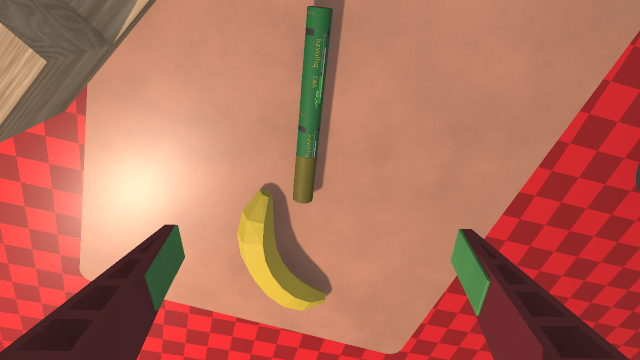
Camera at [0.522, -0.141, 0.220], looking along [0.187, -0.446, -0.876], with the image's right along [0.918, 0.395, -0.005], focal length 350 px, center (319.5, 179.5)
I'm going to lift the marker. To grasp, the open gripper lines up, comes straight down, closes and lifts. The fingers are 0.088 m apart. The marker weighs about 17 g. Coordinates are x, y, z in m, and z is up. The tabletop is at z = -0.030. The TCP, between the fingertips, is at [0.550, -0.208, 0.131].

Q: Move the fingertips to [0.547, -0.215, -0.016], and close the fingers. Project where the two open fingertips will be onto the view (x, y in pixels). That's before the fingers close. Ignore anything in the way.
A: [250, 112] and [376, 114]

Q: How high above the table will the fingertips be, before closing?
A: 0.014 m

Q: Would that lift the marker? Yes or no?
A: No

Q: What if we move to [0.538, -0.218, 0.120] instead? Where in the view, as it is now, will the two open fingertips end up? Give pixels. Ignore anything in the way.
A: [154, 230] and [401, 233]

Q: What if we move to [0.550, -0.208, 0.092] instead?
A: [214, 181] and [423, 185]

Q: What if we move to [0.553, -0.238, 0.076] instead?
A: [213, 215] and [390, 218]

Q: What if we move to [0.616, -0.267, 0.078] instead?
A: [309, 293] and [464, 296]

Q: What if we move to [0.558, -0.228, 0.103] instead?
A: [215, 238] and [423, 241]

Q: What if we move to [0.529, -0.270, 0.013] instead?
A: [193, 187] and [321, 189]

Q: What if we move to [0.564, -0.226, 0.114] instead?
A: [221, 257] and [443, 260]
